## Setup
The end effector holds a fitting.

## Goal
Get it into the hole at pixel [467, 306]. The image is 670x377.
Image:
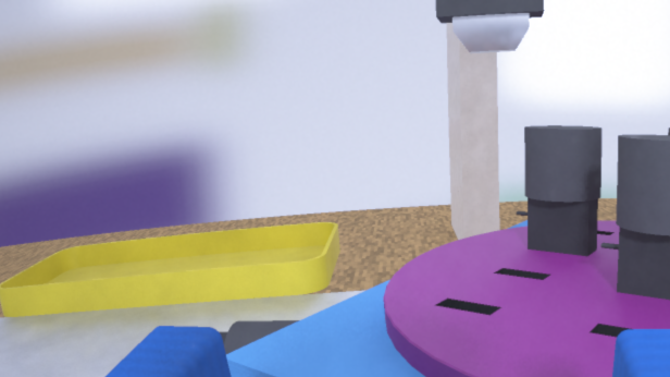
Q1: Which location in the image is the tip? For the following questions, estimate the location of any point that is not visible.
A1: (492, 51)
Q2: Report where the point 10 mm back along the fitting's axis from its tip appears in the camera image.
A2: (490, 9)
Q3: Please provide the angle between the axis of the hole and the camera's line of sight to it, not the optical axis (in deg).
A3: 70 degrees
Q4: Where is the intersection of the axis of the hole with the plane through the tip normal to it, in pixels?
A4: (461, 56)
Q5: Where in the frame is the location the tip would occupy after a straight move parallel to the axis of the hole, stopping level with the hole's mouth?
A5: (497, 325)
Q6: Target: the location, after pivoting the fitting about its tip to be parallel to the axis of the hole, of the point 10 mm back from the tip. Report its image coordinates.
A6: (492, 9)
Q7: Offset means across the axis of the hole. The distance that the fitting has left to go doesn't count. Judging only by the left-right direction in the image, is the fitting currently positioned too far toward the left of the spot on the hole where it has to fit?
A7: No
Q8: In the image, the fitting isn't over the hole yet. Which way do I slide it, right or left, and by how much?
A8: Left, 7.7 mm
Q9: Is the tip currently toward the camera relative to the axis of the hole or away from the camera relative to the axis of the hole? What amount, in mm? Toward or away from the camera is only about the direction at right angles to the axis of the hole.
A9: Toward, 14.9 mm
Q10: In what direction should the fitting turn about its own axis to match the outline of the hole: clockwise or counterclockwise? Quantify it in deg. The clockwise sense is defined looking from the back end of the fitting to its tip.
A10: Clockwise, 27 degrees
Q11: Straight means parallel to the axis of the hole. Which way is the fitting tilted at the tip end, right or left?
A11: Right
